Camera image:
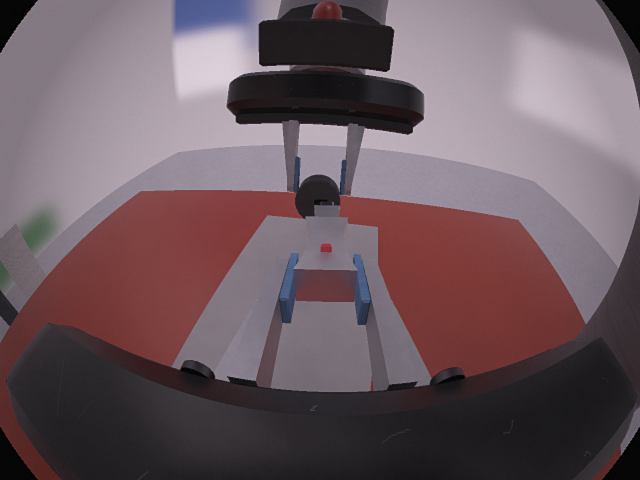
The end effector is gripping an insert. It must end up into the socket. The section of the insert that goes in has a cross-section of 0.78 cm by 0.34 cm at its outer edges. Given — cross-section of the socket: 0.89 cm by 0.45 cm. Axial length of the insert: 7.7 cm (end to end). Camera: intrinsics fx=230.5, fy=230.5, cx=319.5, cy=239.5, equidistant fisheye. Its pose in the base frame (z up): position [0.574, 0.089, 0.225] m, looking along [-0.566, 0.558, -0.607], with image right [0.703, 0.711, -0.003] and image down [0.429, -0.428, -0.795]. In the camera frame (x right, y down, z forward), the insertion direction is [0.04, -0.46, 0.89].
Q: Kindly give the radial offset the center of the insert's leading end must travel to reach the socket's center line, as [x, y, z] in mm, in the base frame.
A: [-2.6, -2.5, 0.0]
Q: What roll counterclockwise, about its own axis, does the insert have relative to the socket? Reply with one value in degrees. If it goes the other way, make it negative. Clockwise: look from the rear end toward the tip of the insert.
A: 1
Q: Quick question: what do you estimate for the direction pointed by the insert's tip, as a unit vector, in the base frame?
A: [-0.68, 0.72, -0.17]
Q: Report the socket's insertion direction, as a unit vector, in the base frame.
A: [-0.67, 0.72, -0.17]
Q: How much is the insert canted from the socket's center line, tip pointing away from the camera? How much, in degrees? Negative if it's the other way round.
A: 0
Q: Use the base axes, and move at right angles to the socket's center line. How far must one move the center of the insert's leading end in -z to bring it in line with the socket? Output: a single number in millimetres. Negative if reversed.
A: 0.0
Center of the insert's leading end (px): (326, 204)
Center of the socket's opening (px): (321, 202)
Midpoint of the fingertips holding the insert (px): (325, 264)
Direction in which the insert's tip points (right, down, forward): [0.03, -0.46, 0.89]
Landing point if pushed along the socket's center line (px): (327, 203)
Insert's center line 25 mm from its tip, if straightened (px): (326, 219)
